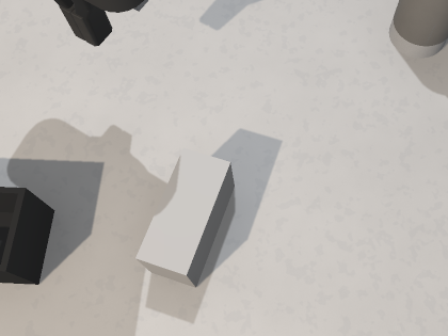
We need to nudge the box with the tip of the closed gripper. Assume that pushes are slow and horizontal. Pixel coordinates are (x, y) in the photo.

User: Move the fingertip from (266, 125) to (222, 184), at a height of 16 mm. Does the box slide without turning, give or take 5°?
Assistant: Yes
